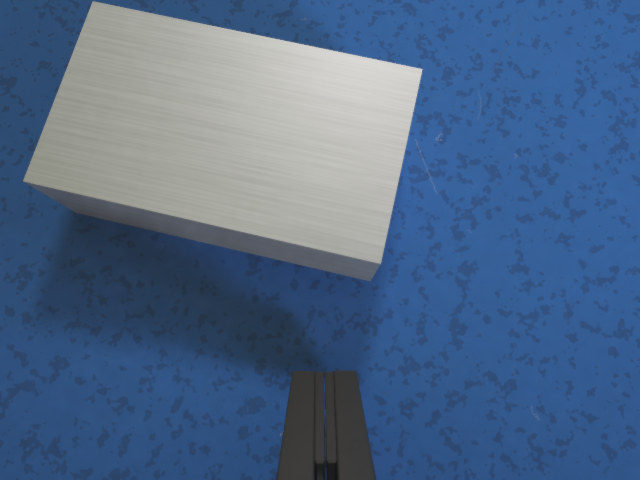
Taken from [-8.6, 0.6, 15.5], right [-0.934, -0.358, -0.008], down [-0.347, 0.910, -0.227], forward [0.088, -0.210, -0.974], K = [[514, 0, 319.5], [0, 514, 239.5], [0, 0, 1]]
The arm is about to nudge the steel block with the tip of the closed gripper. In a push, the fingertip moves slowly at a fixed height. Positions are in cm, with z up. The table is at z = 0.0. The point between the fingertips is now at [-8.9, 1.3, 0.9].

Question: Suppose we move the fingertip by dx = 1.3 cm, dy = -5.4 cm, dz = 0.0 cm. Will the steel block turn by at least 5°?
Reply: Yes
